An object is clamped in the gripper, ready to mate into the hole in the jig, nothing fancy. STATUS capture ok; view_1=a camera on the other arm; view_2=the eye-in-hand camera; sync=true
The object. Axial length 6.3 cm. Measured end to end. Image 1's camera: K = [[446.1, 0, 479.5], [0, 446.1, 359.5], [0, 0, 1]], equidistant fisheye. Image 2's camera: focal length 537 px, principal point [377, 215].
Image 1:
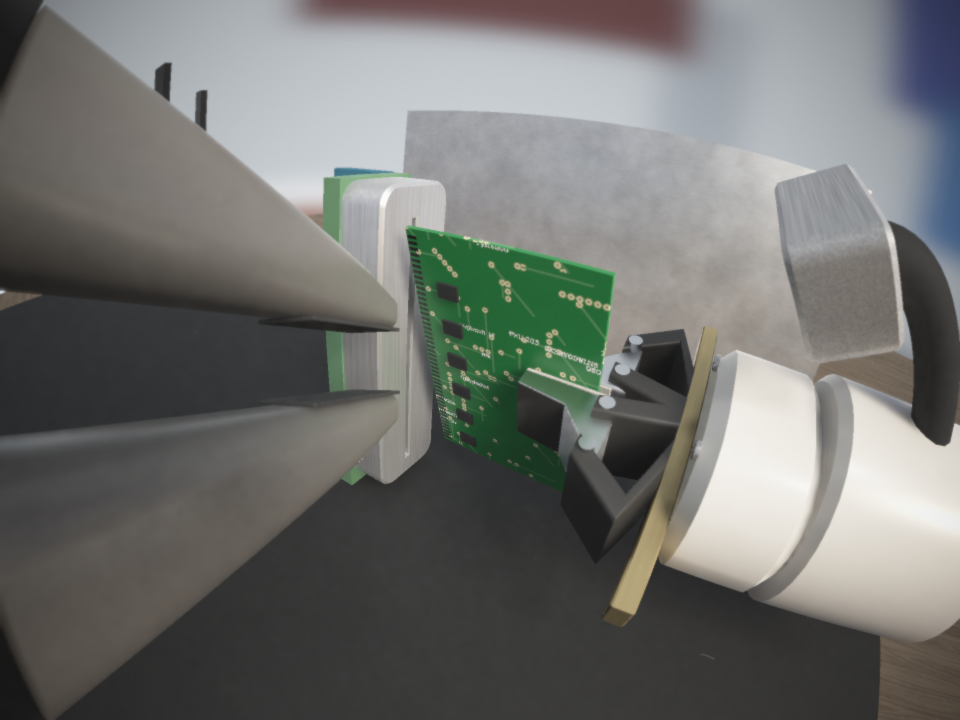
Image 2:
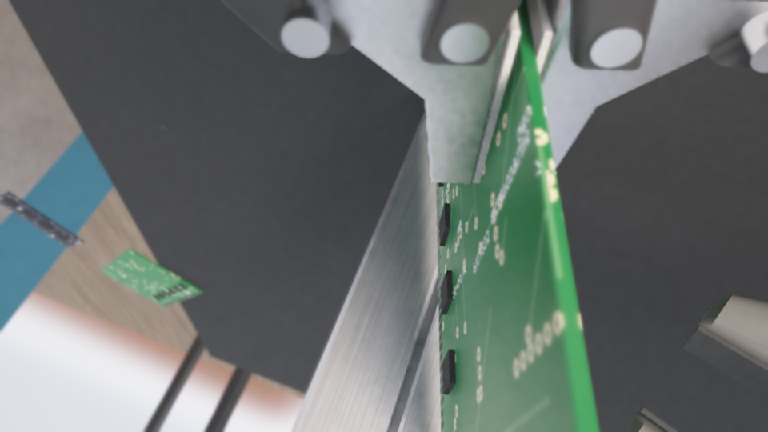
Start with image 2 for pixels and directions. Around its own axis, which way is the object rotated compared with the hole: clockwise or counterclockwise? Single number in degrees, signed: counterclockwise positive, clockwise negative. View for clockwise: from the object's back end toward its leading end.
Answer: 17

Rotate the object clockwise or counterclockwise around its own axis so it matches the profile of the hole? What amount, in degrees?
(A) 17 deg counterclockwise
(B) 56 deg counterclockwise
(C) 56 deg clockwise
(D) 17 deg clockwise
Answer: D

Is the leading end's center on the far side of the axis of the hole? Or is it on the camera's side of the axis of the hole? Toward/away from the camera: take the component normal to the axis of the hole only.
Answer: Camera's side

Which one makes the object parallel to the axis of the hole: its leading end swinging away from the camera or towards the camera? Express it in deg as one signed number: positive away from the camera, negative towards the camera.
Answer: -1

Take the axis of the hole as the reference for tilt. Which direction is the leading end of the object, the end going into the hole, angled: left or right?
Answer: left

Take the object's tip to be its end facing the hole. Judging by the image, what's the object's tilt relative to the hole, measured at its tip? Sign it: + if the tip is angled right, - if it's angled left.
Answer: -2°
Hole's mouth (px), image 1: [409, 351]
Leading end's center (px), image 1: [428, 350]
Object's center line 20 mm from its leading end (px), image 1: [475, 369]
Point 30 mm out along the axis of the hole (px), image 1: [480, 378]
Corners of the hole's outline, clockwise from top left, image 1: [413, 224], [417, 224], [409, 450], [406, 452]
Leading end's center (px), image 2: [441, 251]
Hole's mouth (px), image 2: [446, 261]
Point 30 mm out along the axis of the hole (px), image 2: [464, 182]
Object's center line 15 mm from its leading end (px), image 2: [452, 214]
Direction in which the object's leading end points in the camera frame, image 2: [-0.04, 0.53, 0.85]
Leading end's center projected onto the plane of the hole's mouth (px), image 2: [437, 268]
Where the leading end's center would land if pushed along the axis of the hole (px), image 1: [412, 344]
